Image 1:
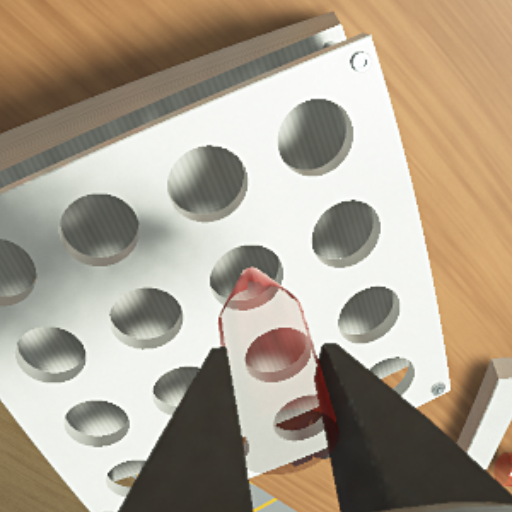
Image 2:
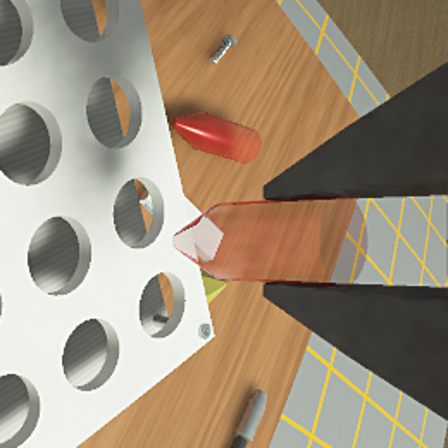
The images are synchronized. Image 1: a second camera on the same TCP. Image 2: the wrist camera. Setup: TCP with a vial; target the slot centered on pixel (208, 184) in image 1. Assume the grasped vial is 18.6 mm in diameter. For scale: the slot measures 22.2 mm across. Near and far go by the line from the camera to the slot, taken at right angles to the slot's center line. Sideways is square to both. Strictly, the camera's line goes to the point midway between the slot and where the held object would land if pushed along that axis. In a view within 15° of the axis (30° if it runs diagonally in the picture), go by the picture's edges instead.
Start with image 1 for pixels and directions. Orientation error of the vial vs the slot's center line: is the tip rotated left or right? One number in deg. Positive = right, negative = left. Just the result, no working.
6.6
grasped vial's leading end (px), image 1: (251, 275)
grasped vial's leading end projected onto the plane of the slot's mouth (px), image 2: (108, 233)
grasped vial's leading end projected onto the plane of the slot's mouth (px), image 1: (229, 226)
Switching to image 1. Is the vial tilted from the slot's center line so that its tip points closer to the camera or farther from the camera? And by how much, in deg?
3.8° closer
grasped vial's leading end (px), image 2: (178, 241)
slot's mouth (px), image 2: (140, 213)
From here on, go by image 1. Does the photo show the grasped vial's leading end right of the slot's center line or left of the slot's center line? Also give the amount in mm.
0.7 mm right
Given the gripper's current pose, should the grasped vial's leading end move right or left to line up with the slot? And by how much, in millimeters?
0.7 mm left
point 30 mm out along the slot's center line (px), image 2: (216, 218)
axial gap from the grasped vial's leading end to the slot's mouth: 27.8 mm
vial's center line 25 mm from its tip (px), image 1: (266, 346)
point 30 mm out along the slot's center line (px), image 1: (228, 232)
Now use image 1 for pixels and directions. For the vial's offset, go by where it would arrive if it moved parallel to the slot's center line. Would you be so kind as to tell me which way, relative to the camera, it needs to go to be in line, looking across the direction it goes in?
Toward the camera
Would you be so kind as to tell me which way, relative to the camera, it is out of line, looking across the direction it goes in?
Away from the camera
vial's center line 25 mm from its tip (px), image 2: (251, 241)
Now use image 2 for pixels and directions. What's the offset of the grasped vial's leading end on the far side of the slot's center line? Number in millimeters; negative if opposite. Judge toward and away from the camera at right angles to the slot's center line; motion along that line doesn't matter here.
-12.3
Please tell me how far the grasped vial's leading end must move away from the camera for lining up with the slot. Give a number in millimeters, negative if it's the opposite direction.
12.3
